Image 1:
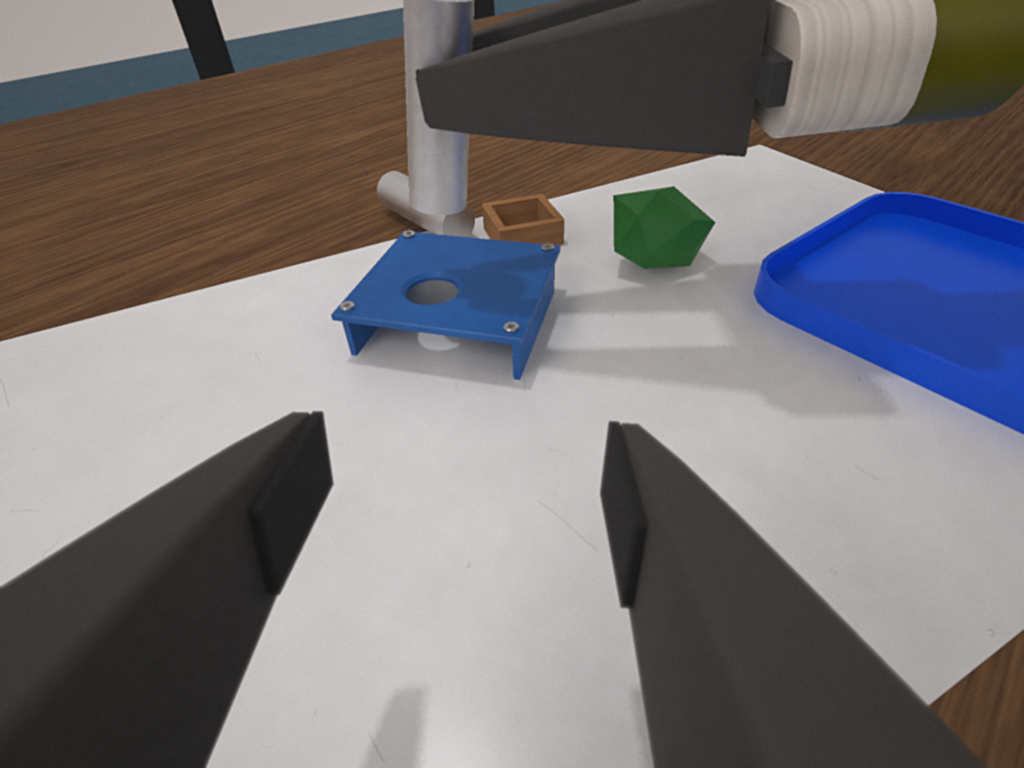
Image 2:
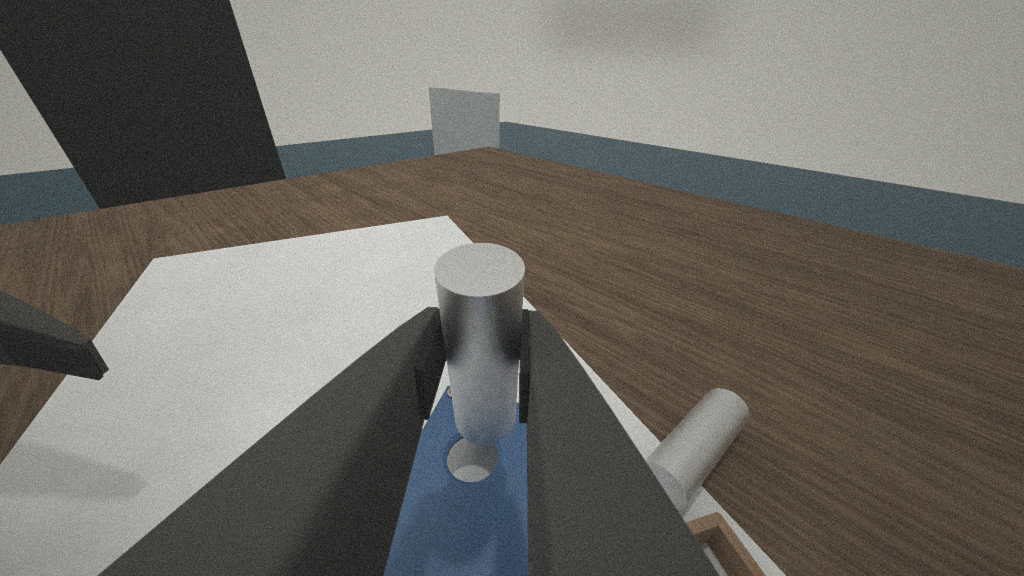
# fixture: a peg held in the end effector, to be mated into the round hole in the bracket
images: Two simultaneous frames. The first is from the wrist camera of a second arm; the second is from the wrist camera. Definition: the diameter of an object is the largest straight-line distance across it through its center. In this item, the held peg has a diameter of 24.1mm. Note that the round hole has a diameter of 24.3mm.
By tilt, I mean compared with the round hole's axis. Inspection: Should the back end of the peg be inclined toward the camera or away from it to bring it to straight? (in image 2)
The back end should be inclined 7° away from the camera.
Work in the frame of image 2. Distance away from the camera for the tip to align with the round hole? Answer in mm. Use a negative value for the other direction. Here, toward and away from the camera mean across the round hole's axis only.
7.6
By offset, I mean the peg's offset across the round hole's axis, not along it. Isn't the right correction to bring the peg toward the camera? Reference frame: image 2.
No
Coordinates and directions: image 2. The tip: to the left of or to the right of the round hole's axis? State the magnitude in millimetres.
6.3 mm right
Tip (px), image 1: [438, 202]
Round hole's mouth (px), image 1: [431, 287]
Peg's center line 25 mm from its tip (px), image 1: [438, 141]
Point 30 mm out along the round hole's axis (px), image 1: [422, 226]
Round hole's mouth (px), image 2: [472, 454]
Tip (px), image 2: [485, 415]
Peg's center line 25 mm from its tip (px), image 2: [484, 377]
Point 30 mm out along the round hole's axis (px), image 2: [470, 412]
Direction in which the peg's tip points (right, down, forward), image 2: [-0.03, 0.77, 0.63]
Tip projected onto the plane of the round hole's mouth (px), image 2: [486, 468]
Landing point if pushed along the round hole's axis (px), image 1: [447, 279]
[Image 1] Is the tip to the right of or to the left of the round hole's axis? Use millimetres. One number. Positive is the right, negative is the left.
7.8
